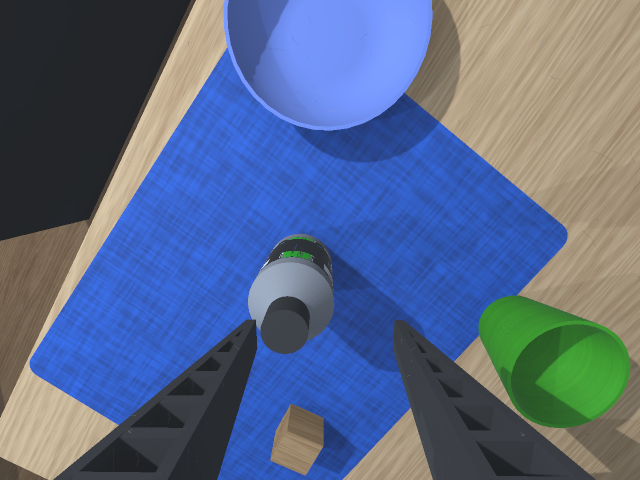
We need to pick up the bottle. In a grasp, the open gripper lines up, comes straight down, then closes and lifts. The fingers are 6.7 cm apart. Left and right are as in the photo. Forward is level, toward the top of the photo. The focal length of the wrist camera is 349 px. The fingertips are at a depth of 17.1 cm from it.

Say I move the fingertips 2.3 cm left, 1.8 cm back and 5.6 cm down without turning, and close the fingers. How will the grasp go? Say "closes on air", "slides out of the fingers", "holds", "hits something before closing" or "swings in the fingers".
holds

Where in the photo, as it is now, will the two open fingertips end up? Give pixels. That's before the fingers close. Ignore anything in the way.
(239, 318) and (341, 318)
